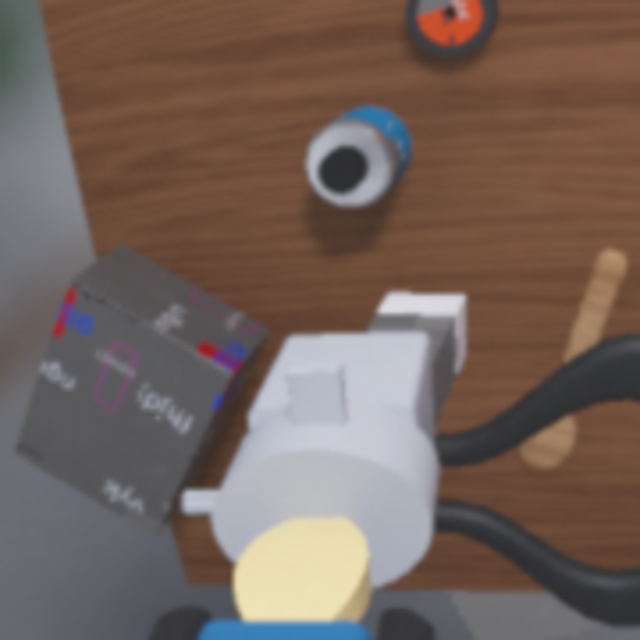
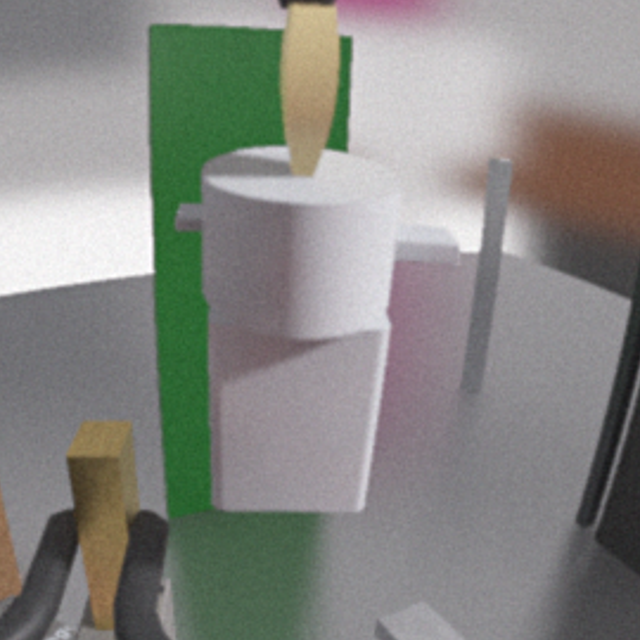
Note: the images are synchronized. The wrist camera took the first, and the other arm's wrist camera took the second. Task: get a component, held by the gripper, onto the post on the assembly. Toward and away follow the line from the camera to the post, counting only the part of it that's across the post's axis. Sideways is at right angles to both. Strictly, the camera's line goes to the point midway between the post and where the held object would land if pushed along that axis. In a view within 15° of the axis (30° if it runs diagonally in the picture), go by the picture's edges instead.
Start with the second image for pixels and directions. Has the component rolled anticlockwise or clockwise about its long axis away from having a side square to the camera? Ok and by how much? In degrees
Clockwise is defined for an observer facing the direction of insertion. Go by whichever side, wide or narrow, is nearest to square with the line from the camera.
4.1 deg anticlockwise
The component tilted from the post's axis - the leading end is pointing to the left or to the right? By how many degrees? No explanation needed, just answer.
0.3 deg right
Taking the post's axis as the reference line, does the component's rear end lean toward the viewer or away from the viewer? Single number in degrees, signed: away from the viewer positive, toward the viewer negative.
-6.9
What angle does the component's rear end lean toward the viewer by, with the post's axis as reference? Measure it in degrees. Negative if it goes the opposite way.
6.9
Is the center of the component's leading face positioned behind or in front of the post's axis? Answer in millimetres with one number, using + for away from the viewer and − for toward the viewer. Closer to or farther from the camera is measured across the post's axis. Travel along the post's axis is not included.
-11.4
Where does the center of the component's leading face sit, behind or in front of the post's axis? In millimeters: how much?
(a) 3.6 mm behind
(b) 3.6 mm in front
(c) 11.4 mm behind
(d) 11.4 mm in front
d
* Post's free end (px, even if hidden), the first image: (324, 525)
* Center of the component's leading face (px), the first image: (361, 388)
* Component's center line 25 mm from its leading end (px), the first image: (333, 480)
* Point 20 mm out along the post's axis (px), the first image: (286, 604)
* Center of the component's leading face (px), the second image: (285, 458)
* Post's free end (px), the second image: (99, 437)
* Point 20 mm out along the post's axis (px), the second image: (86, 295)
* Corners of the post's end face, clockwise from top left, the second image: (83, 420), (131, 420), (118, 456), (65, 455)
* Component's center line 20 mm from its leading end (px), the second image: (294, 306)
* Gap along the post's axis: 1.9 mm
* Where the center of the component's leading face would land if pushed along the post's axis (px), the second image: (284, 472)
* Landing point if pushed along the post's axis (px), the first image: (364, 382)
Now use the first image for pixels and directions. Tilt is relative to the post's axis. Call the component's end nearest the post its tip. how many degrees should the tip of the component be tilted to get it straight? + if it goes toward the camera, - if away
+3.9°
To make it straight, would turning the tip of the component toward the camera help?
Yes
